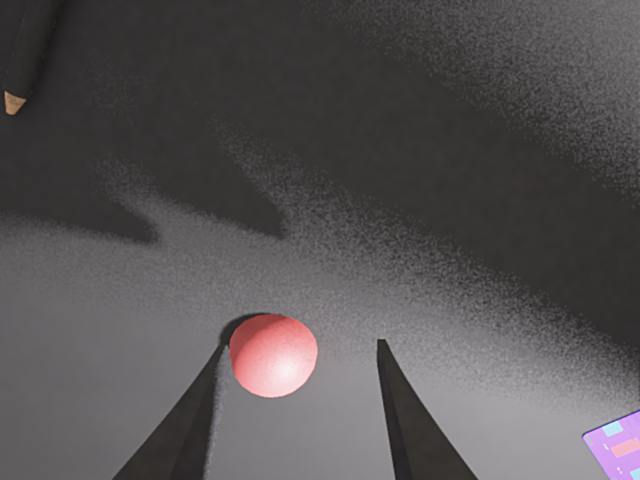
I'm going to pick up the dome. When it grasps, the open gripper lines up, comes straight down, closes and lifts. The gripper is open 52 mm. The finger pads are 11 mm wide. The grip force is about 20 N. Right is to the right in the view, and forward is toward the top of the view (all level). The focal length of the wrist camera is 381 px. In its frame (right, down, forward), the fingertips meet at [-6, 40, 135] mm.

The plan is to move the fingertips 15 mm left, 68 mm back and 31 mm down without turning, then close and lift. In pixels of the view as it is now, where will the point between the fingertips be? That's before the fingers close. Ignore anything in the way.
[277, 415]

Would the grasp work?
No.

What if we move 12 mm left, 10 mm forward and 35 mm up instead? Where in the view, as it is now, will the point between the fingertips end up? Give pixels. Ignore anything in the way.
[250, 415]
